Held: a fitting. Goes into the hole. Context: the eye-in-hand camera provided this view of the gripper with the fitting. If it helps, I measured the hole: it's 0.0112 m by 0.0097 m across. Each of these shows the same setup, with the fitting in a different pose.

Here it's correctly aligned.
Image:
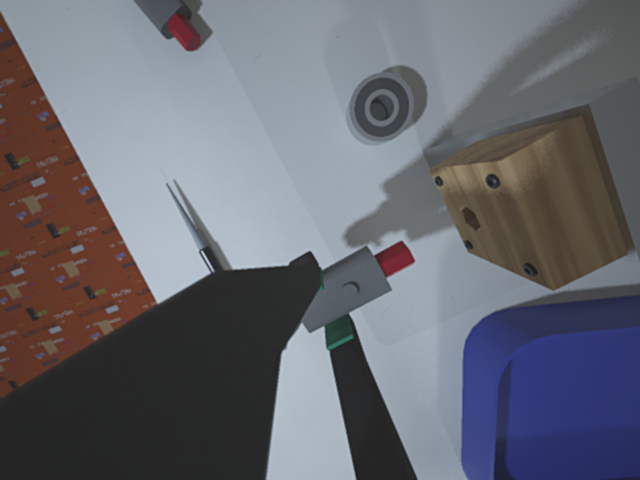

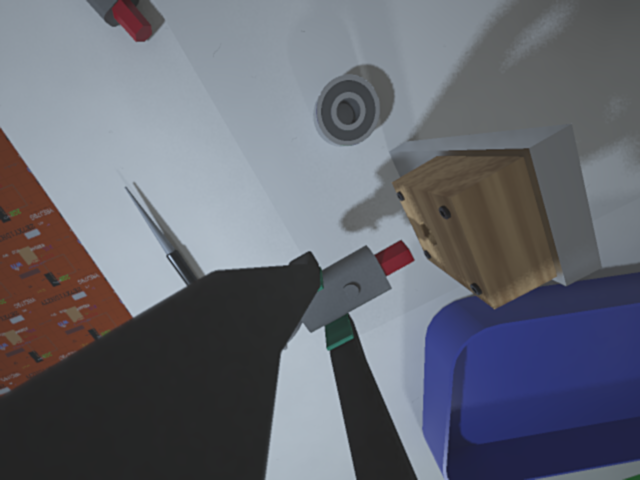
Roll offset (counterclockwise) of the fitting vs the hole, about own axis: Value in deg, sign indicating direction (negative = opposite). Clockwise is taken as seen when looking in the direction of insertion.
2
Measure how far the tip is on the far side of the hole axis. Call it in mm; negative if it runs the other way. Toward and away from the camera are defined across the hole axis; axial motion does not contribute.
-2.7
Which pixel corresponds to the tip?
(407, 250)
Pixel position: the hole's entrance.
(427, 234)
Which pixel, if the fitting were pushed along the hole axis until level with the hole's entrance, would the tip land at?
(432, 236)
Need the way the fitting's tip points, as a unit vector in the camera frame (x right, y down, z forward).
[0.86, -0.50, -0.09]
